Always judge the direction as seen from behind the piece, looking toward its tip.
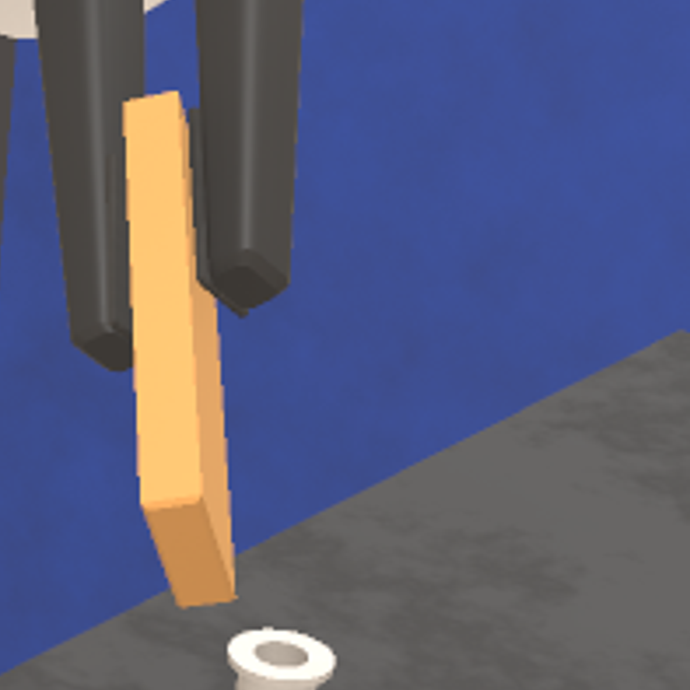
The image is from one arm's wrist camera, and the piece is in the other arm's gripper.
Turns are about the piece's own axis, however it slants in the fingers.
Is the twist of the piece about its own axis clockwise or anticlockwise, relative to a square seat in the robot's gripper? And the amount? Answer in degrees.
anticlockwise, 26°
